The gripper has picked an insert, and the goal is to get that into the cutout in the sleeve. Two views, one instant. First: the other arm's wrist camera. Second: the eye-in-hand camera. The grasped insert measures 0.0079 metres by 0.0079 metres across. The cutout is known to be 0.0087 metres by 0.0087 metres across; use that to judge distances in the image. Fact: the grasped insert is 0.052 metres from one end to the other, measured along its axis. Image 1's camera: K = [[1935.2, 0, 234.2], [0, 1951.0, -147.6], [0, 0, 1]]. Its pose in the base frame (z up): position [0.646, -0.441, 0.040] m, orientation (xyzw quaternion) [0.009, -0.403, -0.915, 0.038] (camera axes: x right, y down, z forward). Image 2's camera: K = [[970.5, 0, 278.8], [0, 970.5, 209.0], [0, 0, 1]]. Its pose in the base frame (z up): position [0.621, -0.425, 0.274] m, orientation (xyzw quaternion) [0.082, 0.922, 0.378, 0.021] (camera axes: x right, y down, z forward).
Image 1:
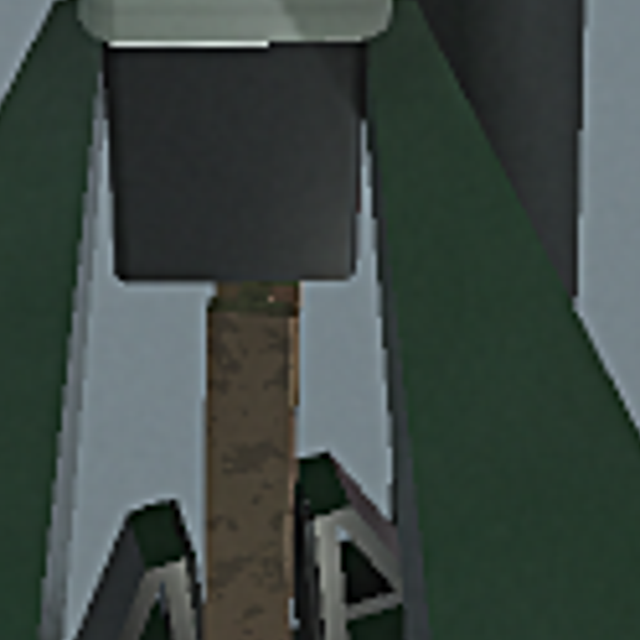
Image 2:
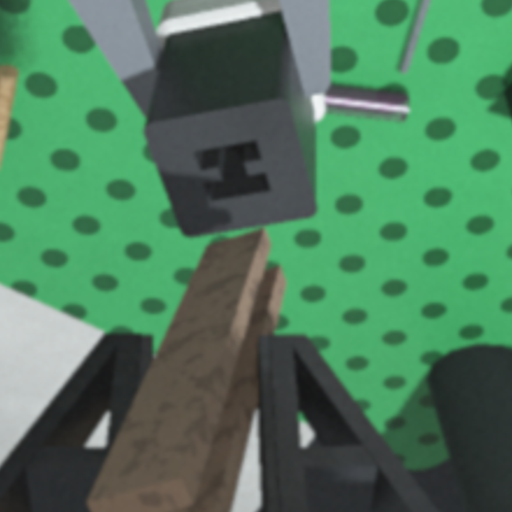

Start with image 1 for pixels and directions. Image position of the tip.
(254, 292)
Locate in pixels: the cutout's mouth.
(233, 193)
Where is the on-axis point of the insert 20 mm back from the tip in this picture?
(251, 478)
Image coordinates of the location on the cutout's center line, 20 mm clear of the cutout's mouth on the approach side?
(233, 349)
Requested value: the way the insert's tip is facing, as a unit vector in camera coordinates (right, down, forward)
[0.01, -0.95, -0.30]
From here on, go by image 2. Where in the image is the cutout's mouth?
(232, 172)
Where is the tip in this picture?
(246, 263)
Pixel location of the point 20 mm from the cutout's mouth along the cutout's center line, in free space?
(222, 268)
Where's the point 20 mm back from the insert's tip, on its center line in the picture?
(220, 338)
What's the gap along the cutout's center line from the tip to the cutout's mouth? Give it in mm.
16.0 mm
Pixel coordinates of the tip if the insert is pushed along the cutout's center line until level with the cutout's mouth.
(252, 188)
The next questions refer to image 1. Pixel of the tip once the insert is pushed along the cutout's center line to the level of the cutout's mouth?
(255, 166)
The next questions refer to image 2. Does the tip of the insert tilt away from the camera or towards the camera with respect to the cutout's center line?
away
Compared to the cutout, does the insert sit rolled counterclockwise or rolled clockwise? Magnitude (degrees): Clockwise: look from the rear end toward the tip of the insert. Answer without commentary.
9° counterclockwise
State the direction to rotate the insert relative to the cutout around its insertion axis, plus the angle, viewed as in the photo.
clockwise, 9°
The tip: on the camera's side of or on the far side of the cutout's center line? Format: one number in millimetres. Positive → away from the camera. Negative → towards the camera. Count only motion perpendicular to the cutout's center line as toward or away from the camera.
2.4
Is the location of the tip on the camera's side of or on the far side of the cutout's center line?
far side
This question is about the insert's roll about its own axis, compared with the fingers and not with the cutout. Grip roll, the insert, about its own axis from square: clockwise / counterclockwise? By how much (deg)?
23° counterclockwise
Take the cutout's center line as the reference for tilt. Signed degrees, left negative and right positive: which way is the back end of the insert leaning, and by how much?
-7°
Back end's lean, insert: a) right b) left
b
